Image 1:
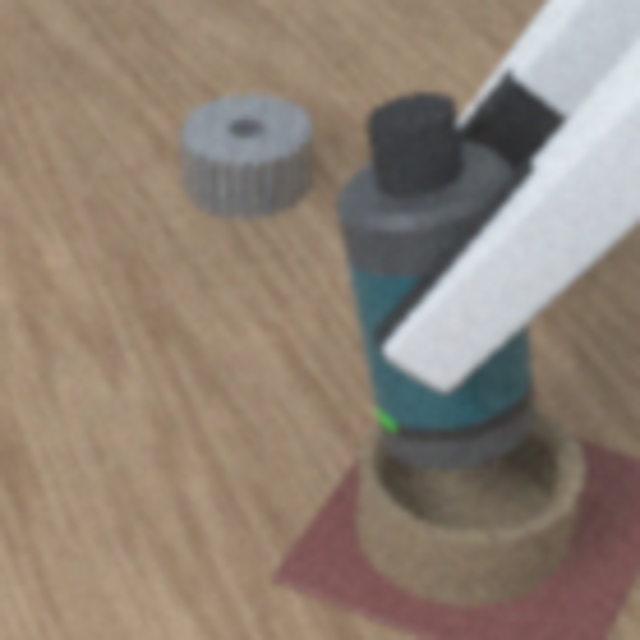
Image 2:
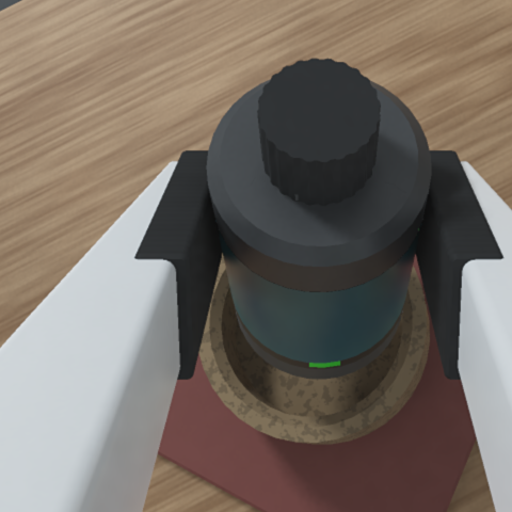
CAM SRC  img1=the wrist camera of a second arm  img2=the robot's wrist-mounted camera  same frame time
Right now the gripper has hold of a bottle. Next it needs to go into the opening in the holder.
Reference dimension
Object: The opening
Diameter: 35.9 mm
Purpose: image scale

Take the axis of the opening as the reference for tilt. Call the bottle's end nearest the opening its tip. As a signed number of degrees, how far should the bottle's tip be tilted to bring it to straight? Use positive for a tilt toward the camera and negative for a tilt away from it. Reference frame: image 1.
-6.6°
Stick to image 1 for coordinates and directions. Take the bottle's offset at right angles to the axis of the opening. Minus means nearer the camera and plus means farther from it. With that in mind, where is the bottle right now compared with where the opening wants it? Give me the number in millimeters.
+2.4 mm
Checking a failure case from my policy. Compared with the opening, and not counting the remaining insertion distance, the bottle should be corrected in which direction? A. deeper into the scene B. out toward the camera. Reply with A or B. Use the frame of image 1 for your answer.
B
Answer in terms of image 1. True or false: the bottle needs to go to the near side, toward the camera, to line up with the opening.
True
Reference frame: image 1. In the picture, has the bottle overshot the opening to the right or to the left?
It has overshot to the left.
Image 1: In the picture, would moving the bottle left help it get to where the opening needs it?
No
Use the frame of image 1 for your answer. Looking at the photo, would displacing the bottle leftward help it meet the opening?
No
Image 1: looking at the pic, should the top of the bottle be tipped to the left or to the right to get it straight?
right
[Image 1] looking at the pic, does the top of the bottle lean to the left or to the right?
left
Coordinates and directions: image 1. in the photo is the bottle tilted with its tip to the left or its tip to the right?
right
